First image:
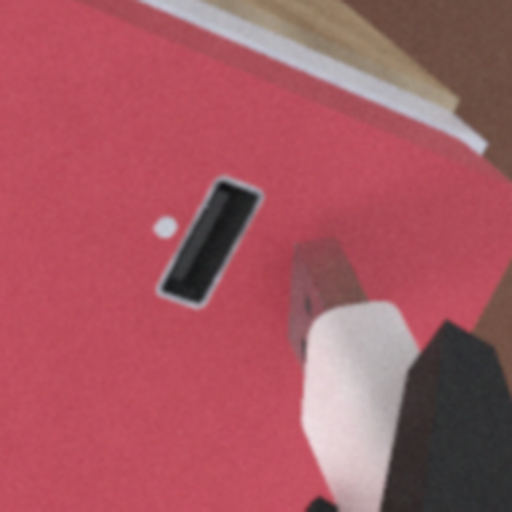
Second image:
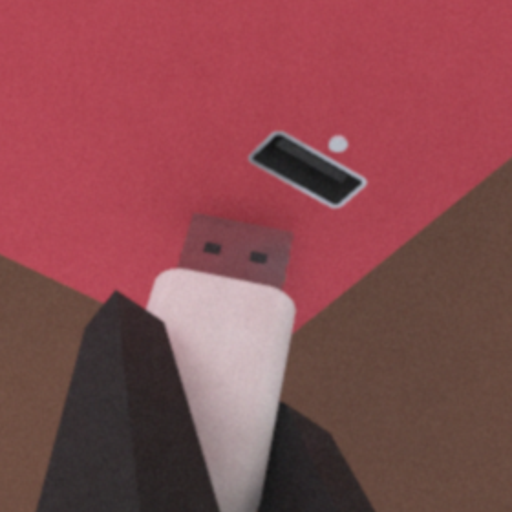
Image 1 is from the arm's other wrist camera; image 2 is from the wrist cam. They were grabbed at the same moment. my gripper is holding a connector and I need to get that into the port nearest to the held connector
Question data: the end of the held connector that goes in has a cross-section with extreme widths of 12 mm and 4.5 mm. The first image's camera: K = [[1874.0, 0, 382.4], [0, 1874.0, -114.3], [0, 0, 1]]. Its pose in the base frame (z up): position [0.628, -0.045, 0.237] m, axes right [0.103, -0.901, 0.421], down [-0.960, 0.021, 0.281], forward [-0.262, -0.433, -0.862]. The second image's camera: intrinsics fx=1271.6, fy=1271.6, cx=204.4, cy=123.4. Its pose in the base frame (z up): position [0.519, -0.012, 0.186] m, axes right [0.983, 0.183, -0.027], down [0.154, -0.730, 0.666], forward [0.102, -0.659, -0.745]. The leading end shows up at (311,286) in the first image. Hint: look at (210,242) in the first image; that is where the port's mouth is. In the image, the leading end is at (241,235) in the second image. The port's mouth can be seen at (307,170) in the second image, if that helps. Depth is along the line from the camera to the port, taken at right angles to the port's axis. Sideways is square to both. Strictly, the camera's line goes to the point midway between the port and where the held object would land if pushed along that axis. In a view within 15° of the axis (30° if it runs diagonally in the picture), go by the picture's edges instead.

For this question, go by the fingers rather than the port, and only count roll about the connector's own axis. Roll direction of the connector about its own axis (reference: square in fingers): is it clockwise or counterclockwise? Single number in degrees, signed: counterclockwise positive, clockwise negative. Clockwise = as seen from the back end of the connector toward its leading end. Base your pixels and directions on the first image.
+31
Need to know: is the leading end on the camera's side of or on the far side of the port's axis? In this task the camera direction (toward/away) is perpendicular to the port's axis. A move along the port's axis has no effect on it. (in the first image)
Far side
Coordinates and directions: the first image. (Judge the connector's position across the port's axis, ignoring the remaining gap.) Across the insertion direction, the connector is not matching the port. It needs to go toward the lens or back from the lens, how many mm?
Toward the lens, 11 mm.
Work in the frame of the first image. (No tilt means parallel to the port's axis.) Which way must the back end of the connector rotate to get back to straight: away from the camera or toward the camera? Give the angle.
Toward the camera, 5°
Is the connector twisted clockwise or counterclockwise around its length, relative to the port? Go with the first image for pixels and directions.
Counterclockwise
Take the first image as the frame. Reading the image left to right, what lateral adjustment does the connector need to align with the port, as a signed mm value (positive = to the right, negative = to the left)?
-5 mm
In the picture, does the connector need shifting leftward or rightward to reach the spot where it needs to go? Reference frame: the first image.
It needs shifting leftward.
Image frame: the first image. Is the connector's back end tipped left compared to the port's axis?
Yes
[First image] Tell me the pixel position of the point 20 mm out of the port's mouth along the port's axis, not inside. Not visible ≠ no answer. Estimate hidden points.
(288,343)
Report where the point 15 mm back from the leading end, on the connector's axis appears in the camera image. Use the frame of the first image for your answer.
(359,387)
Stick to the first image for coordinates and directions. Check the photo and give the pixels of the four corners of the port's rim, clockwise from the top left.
(219,178), (261,194), (200,305), (158,290)
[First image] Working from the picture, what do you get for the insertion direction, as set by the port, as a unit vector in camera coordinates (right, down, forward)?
[-0.42, -0.28, 0.86]
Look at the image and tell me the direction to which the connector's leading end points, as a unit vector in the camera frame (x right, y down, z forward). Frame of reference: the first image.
[-0.33, -0.45, 0.83]
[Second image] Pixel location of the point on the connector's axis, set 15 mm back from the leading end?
(218,324)
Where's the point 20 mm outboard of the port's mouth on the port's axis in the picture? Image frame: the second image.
(314,307)
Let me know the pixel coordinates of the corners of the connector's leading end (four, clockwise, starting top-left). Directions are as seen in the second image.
(193,210), (294,230), (289,259), (189,239)
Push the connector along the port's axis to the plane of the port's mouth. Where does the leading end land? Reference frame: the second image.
(241,227)
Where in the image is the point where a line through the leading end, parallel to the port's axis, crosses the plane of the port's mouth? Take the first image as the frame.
(306,280)
